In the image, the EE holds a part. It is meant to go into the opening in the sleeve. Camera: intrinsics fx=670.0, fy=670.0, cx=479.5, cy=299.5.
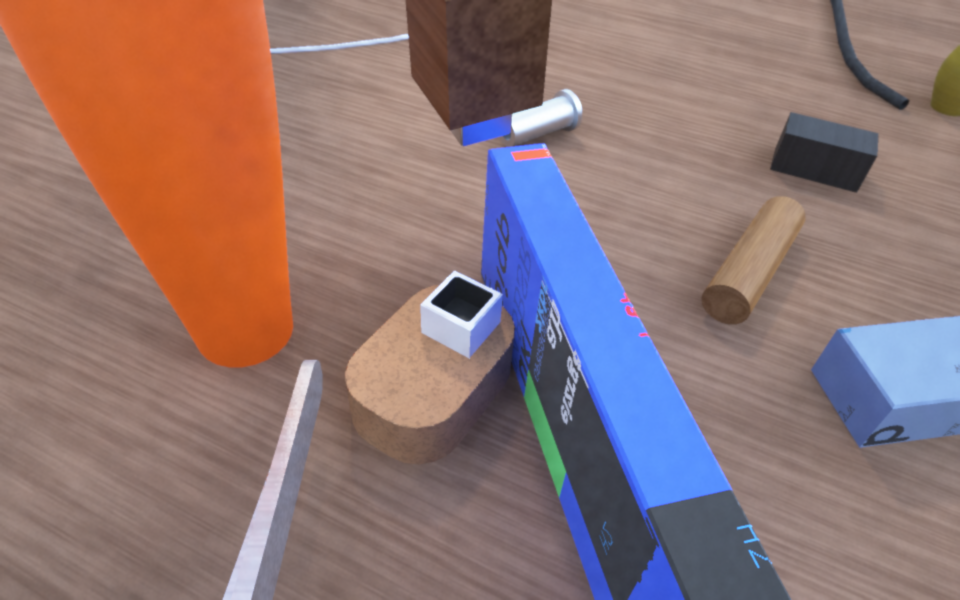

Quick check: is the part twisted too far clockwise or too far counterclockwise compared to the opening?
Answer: clockwise
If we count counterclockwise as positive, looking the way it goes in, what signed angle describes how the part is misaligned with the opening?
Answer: -32.3°
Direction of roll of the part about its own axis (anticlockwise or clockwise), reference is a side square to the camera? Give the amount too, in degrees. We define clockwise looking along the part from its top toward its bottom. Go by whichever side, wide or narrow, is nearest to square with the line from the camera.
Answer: Anticlockwise, 24.5°
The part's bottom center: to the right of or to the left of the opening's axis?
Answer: Right
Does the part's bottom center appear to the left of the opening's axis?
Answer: No
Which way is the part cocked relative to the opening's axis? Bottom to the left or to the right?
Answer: Right
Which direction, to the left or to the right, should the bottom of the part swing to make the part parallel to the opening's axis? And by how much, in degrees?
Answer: Left, 1.8°
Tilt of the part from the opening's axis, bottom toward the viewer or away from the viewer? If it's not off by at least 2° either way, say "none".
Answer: Away
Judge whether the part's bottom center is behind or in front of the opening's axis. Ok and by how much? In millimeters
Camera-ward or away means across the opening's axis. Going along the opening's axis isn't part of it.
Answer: In front, 1.0 mm
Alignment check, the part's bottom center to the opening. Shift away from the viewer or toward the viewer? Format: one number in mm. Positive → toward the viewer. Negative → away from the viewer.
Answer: -1.0
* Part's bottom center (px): [475, 125]
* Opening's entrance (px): [462, 298]
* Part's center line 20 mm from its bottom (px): [475, 23]
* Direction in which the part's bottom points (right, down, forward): [-0.01, 0.64, 0.77]
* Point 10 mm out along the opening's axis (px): [463, 268]
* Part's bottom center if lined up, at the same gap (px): [467, 122]
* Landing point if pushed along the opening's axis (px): [468, 301]
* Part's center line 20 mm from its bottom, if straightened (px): [479, 20]
